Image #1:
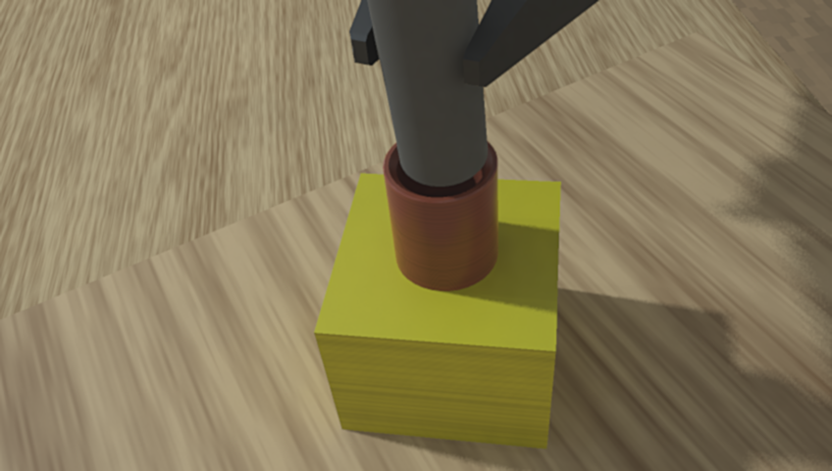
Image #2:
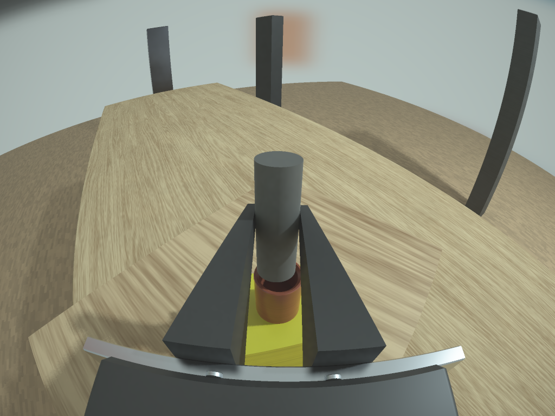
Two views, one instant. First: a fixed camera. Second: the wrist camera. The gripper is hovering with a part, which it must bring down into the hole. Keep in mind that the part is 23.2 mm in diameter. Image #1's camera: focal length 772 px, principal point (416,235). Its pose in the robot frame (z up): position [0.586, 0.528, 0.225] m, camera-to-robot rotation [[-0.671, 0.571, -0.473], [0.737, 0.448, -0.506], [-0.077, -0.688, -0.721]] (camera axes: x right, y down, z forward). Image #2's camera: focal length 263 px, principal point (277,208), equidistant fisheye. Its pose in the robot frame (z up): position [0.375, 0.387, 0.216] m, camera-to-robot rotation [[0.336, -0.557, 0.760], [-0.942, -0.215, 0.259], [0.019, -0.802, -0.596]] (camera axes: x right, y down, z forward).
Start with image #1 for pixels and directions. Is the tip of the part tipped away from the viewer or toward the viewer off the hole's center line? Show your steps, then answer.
If it were straight, the part would be seen about 50° from end-on
It's seen about 44° from end-on
Its top leans 50 - 44 = 6° toward the viewer, so its tip points away from the viewer
So: away

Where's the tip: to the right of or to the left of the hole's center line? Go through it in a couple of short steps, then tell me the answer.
Tip at (443,152), hole at (440,161)
Gap along the axis ≈ 4.4 mm
Pushed straight in, it lands at (444,165)
Its miss has a component of 4.1 px to the right
Scale that way ≈ 3.74 px/mm
Offset = 4.1 / 3.74 = 1.1 mm
So: right

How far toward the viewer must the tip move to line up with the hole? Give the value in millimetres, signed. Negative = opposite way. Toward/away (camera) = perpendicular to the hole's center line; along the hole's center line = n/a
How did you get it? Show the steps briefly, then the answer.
Image #1: tip at (443,152), hole at (440,161)
Image #2: tip at (276,268), hole at (278,274)
Let g be the gap along the axis, d the offset away from image #1's camera, and s the offset to the right in image #1
s ≈ 1.1 mm
In image #1 it looks 2.2 mm out along the axis: 0.76 g + 0.65 d = 2.2
In image #2 it looks 3.5 mm out along the axis: 0.63 g - 0.7 d - 0.34 s = 3.5
Solving: g = 4.3 mm, d = -1.7 mm
So: -1.7
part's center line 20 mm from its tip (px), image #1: (435,96)
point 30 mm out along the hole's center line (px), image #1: (433,67)
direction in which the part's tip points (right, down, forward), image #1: [0.12, 0.60, 0.79]
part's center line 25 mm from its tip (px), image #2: (276,235)
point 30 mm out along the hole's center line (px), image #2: (280,239)
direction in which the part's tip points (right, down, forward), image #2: [-0.02, 0.87, 0.50]
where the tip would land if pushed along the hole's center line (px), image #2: (276,273)

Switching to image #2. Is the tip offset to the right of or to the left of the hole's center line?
left
